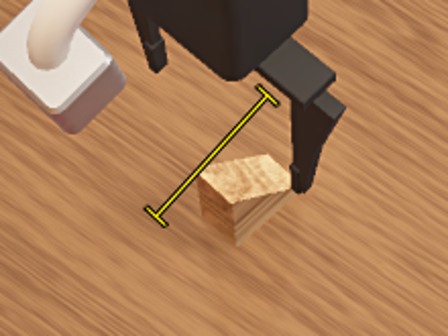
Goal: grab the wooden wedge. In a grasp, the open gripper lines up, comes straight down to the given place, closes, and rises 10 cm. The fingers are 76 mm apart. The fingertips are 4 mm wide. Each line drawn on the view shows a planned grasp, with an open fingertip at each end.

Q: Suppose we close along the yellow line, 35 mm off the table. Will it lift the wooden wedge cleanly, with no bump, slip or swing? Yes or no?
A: No
